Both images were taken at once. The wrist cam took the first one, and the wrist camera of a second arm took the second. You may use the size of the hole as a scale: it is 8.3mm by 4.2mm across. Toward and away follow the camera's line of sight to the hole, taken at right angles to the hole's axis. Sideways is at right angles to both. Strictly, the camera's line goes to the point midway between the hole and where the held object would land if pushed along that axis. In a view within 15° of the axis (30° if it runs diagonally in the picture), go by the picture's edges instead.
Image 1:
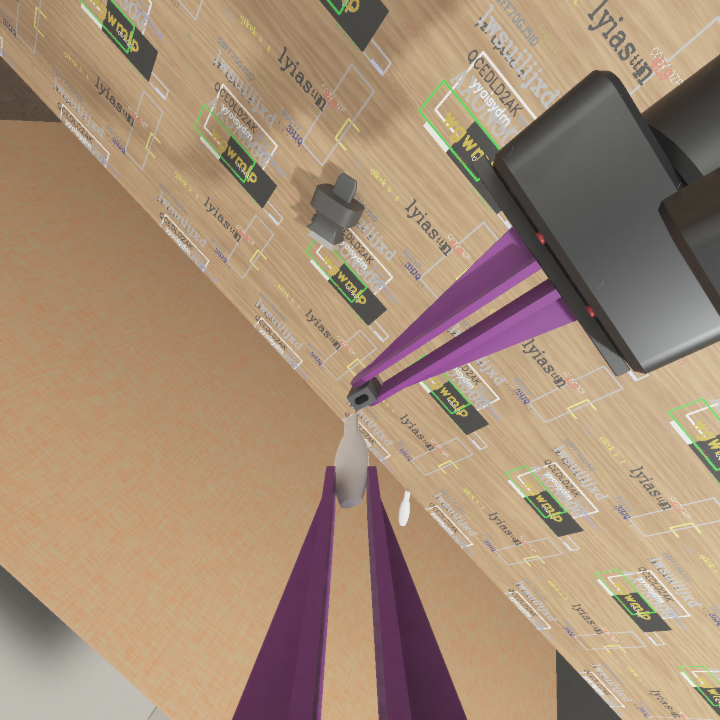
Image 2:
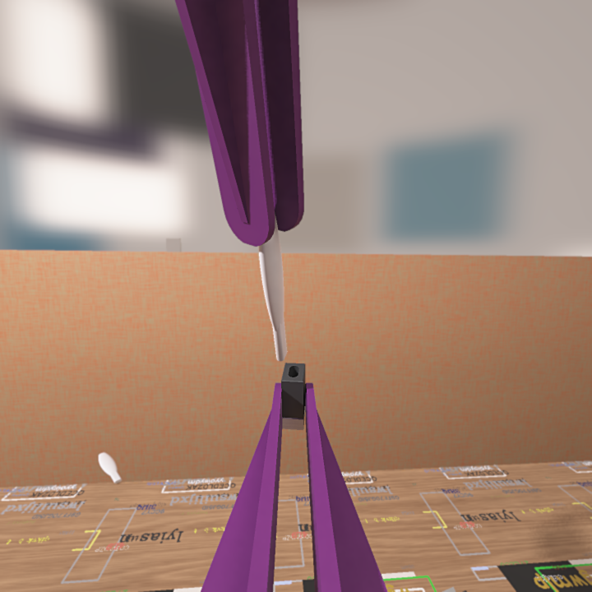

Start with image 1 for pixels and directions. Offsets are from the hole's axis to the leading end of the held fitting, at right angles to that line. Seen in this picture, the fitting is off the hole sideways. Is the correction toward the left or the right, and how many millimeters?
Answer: Toward the right, 0.9 mm
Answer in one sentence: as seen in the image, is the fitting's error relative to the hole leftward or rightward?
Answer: Its error is leftward.
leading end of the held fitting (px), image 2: (282, 355)
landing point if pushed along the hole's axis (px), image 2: (282, 357)
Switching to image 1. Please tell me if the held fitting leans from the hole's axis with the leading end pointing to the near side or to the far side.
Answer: far side
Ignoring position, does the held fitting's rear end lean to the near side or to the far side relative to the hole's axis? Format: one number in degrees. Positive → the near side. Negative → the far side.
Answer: +9.6
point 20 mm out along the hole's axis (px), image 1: (353, 417)
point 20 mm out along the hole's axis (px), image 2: (293, 329)
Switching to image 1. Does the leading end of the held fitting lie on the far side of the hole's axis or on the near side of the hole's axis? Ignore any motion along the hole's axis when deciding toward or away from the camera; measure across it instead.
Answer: far side
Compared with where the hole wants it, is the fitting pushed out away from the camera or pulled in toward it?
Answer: Pushed out
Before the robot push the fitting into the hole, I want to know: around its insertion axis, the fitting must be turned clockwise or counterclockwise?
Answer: Counterclockwise
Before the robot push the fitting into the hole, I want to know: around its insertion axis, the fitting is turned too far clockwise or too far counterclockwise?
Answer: Too far clockwise
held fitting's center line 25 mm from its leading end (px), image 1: (351, 439)
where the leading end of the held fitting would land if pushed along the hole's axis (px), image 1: (352, 417)
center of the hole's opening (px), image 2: (293, 371)
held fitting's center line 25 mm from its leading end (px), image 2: (277, 312)
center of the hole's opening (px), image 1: (361, 399)
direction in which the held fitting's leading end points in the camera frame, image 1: [-0.01, -0.25, 0.97]
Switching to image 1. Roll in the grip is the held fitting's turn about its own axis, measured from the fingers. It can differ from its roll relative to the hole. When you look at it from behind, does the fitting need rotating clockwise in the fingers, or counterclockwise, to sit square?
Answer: clockwise
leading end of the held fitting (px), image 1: (351, 418)
